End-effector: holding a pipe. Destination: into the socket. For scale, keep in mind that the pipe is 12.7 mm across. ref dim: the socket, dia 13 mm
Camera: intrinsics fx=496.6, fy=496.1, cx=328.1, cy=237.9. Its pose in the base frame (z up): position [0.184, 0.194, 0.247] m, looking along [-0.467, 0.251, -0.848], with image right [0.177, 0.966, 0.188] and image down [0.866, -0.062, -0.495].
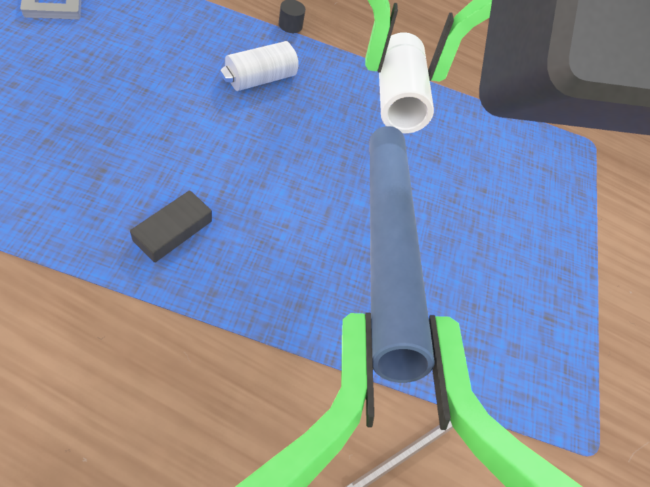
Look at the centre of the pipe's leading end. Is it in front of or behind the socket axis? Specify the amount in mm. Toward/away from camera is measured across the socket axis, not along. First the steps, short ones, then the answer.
Leading end at (387, 142), socket at (407, 113)
Gap along the axis ≈ 1.6 mm
Pushed straight in, it lands at (387, 139)
Its miss has a component of 23.5 px away from the viewer
Scale that way ≈ 2.27 px/mm
Offset = 23.5 / 2.27 = 10.4 mm
So: behind, 10.4 mm

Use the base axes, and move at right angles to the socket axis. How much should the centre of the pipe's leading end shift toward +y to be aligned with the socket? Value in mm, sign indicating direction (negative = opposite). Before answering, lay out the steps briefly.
Move to the right ≈ 7.6 mm, along [0.18, 0.92, 0.35]
Move away from the viewer ≈ -10.4 mm, along [0.21, 0.31, -0.93]
y: 7.6 × 0.92 + -10.4 × 0.31 = 3.8 mm
So: 3.8

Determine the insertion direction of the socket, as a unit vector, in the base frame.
[-0.96, 0.24, -0.13]

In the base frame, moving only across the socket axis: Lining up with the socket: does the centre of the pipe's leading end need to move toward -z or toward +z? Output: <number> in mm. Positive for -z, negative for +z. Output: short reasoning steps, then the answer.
Move to the right ≈ 7.6 mm, along [0.18, 0.92, 0.35]
Move away from the viewer ≈ -10.4 mm, along [0.21, 0.31, -0.93]
z: 7.6 × 0.35 + -10.4 × -0.93 = 12.3 mm
So: -12.3

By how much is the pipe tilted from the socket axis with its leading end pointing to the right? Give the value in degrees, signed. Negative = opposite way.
-1

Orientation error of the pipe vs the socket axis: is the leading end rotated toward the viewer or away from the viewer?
away

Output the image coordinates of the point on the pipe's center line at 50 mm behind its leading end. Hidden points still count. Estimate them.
(393, 225)

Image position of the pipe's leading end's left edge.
(369, 144)

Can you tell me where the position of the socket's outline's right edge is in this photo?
(426, 111)

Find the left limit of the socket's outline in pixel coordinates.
(388, 115)

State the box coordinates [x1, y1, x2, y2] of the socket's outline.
[388, 97, 426, 128]
